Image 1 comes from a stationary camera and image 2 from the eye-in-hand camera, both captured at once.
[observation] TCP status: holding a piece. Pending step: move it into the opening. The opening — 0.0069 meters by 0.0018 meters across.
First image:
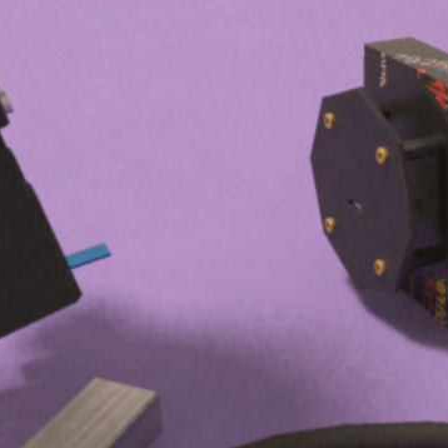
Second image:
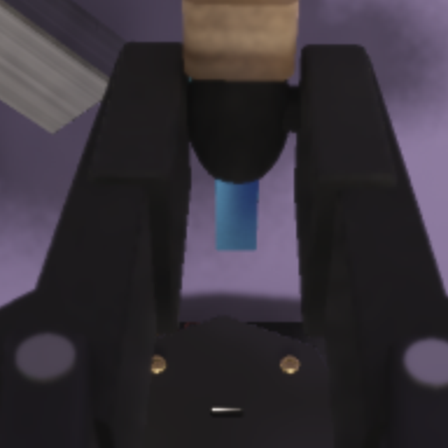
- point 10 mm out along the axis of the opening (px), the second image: [226, 394]
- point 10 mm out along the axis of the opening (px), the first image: [321, 213]
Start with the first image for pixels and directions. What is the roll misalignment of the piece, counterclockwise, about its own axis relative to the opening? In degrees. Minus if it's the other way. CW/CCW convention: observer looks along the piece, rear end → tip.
-1
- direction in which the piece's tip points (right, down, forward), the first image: [0.89, -0.32, 0.32]
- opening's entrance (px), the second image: [226, 412]
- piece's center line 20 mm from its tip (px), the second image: [237, 147]
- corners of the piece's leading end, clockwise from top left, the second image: [215, 246], [256, 246], [256, 251], [215, 250]
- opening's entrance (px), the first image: [355, 206]
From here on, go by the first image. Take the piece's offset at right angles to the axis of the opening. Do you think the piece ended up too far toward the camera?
No
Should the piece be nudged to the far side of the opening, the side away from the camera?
No
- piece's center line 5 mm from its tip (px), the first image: [88, 255]
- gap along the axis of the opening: 67.0 mm
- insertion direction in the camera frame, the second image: [-0.01, 0.73, 0.69]
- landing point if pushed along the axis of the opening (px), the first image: [352, 198]
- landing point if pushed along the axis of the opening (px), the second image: [235, 420]
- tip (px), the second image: [236, 248]
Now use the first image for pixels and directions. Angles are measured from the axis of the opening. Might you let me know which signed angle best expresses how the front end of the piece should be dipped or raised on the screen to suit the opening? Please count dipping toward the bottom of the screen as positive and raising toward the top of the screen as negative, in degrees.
+7°
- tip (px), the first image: [108, 249]
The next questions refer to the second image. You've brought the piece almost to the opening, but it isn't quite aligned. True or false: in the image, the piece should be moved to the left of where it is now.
True
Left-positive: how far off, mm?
-1.8 mm
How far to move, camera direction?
1.7 mm away from the camera.
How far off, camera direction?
1.7 mm too close to the camera.
